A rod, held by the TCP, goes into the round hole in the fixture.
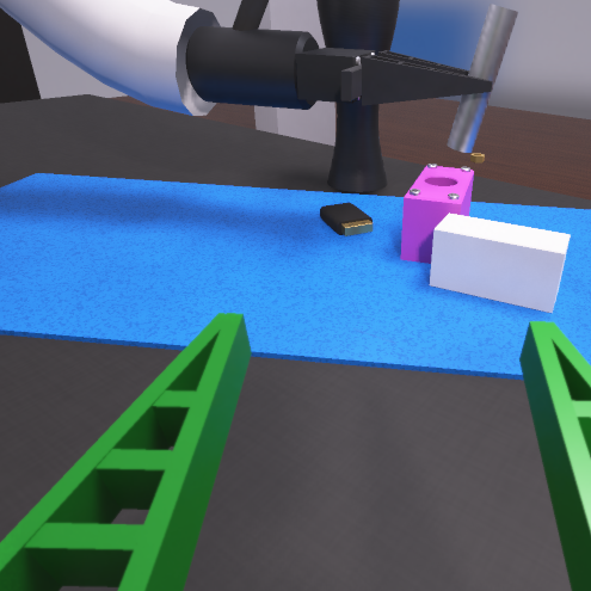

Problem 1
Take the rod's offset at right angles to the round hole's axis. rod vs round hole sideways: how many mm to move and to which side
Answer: 9.7 mm, left

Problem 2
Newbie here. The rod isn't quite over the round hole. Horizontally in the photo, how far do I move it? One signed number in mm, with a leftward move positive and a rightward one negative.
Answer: +9.7 mm

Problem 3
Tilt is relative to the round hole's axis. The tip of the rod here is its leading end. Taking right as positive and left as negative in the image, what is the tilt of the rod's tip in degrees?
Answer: -12°
